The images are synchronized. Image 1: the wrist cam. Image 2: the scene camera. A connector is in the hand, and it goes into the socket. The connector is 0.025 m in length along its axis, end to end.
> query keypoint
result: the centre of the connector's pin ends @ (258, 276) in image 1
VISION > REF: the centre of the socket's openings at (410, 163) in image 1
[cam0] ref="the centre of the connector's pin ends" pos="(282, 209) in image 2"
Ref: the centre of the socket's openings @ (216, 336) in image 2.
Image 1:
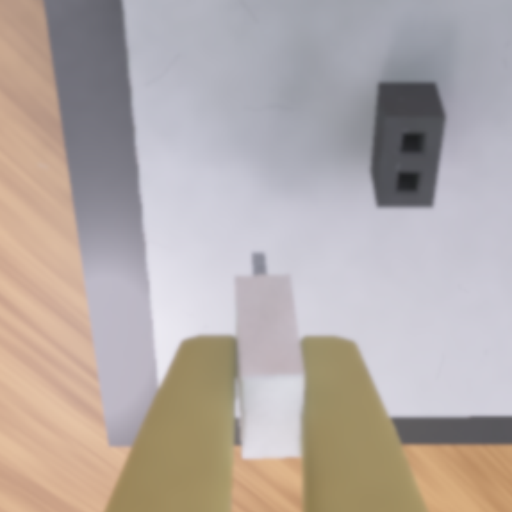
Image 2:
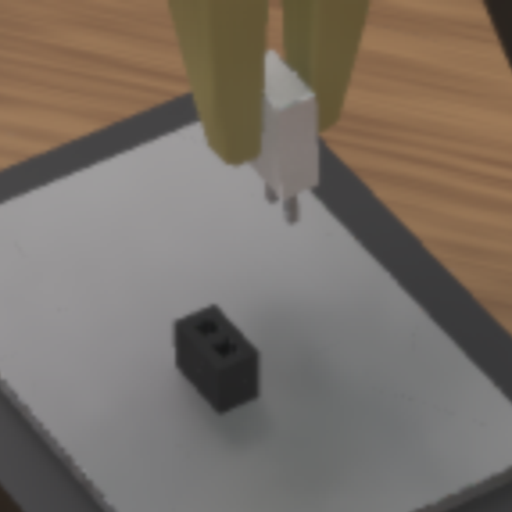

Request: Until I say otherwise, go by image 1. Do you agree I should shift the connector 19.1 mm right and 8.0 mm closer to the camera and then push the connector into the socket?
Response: Not yet. Tilt the connector's rear end 3 deg left, pivoting on its tip. Then make that move, and slide it straight in.

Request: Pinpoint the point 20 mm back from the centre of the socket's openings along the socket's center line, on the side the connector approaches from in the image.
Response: (433, 264)

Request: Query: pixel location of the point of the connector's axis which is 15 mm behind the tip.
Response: (266, 355)

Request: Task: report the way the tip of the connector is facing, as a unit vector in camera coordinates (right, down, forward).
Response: [-0.06, -0.66, 0.75]

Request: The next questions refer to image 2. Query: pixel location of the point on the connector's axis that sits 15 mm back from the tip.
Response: (278, 132)

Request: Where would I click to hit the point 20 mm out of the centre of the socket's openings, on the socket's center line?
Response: (213, 230)

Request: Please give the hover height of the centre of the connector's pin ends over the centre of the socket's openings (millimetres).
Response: 7.2

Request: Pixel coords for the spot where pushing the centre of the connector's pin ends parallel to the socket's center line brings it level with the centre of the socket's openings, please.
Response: (282, 247)

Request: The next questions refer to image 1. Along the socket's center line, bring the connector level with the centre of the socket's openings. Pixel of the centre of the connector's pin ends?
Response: (257, 241)
